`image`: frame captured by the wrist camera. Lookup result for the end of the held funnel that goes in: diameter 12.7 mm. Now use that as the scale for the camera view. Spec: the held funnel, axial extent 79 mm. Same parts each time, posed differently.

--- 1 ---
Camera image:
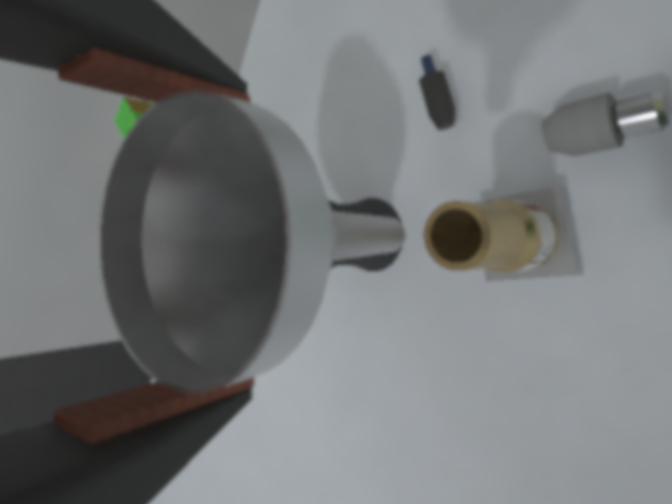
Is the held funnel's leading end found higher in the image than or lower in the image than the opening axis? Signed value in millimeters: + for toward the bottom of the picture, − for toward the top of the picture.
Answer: -0.3

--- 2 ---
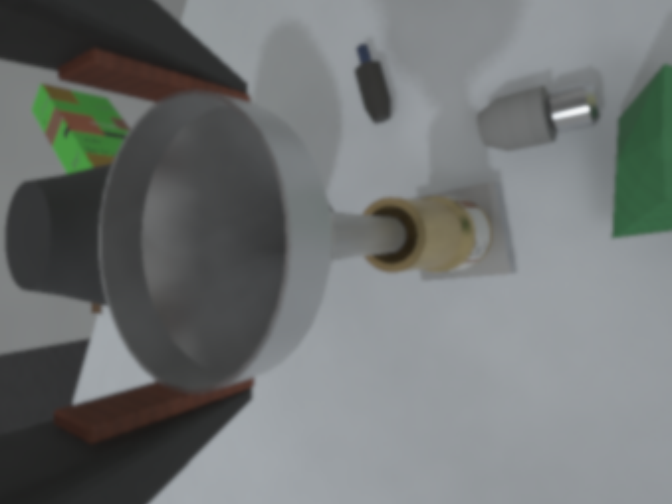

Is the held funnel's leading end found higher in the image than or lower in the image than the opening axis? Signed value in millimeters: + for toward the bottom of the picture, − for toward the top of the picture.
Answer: 0.0

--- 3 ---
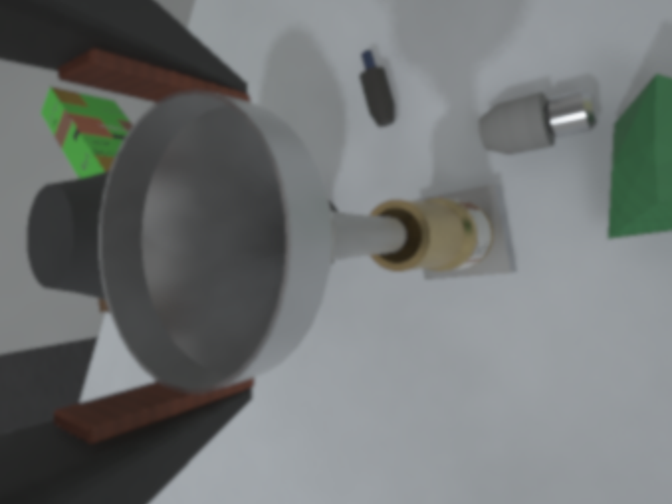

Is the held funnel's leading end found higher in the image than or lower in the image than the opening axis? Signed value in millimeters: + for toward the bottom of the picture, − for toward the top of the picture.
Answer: -0.2

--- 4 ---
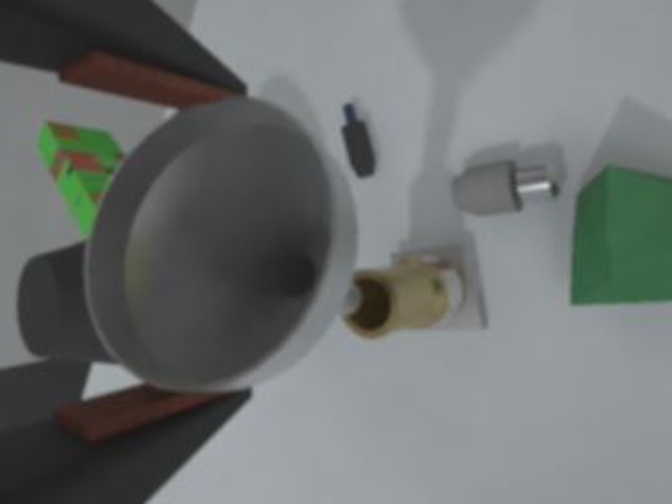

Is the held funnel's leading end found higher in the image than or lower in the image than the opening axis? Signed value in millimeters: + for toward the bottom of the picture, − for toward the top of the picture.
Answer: -3.2

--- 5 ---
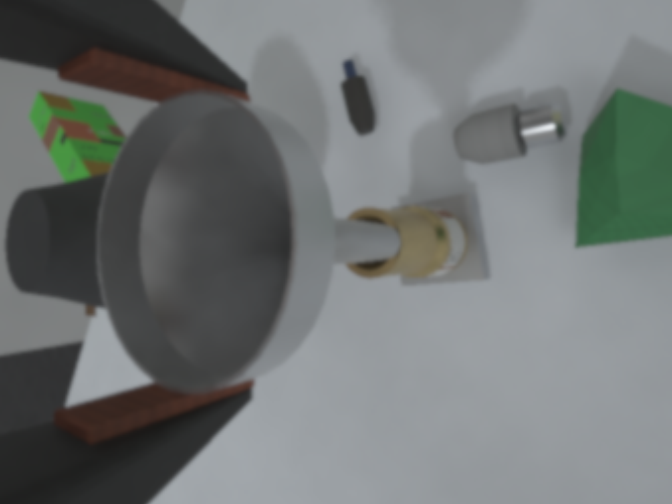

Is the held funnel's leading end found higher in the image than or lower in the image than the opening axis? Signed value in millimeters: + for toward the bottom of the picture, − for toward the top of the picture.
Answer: -0.1

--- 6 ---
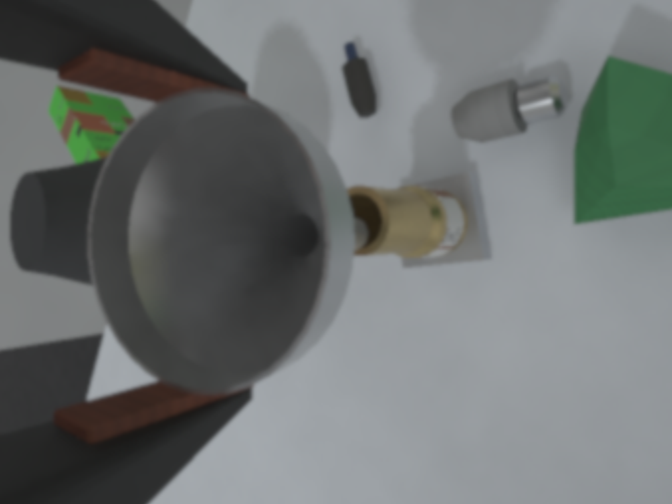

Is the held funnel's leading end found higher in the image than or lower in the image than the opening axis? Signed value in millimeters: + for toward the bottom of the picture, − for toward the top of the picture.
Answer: 4.0

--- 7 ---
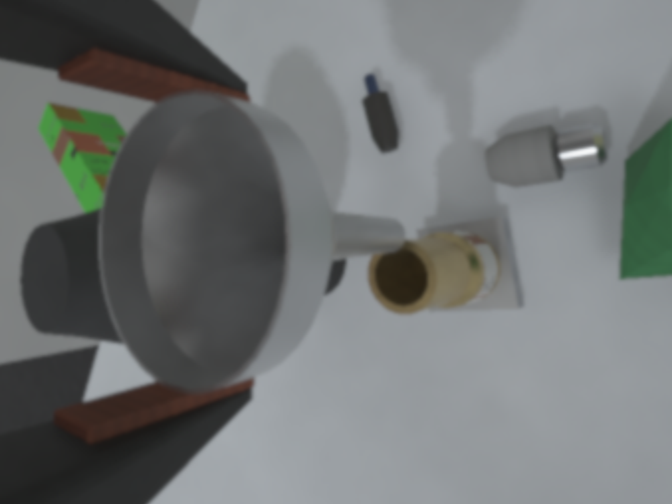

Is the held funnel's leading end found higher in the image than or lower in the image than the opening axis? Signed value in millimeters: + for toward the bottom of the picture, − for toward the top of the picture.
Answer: -12.6

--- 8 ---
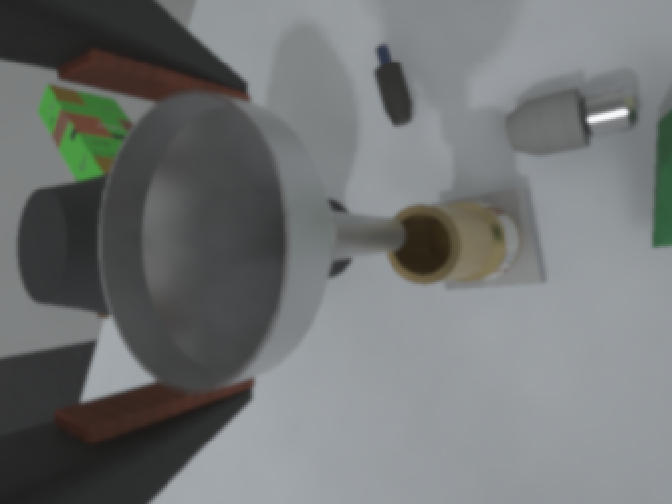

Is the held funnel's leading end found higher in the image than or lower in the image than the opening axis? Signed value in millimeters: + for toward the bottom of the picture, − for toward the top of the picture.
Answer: -3.1
